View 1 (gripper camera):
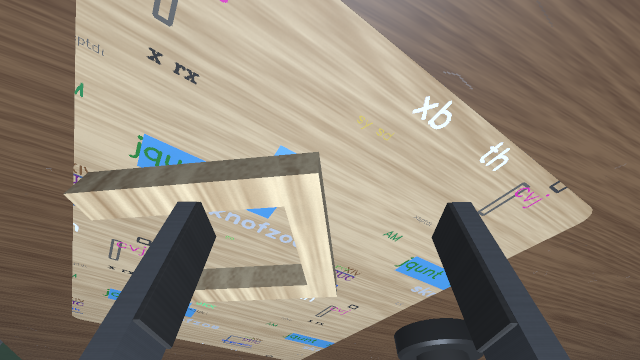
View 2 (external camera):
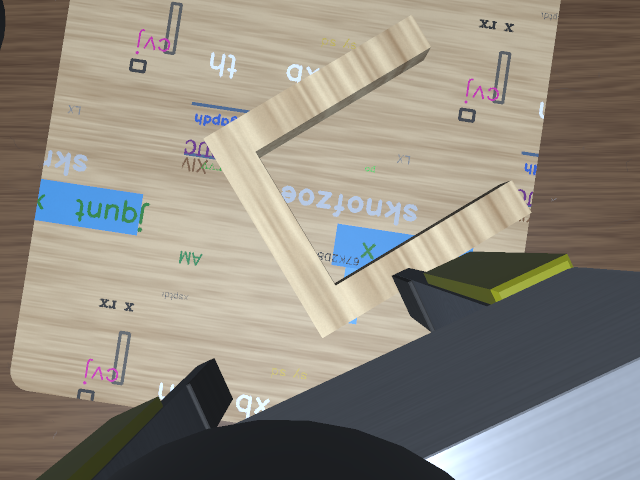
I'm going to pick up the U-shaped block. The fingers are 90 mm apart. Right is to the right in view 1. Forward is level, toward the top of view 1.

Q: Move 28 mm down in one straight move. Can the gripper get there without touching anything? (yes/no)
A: no

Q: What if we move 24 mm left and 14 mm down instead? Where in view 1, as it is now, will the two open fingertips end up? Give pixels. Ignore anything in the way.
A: (165, 195) and (371, 195)

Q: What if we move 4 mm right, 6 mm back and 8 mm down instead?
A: (228, 214) and (436, 214)
